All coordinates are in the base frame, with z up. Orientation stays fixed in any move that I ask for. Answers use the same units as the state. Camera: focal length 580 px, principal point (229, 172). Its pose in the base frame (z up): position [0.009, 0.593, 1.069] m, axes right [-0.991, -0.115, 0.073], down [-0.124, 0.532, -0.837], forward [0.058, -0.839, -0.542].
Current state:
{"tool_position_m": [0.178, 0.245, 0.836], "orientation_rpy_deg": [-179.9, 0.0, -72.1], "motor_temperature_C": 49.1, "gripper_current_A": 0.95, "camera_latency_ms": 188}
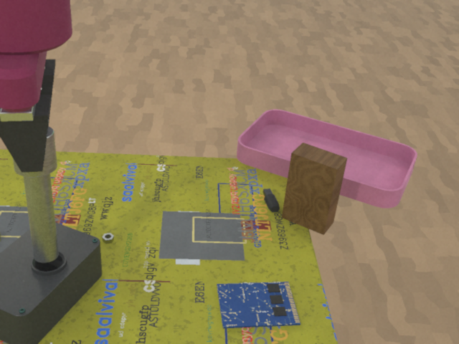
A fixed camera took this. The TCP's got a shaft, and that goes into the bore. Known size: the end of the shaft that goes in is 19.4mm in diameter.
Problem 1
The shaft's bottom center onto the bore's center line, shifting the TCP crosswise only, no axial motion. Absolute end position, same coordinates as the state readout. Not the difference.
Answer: [0.176, 0.245, 0.836]
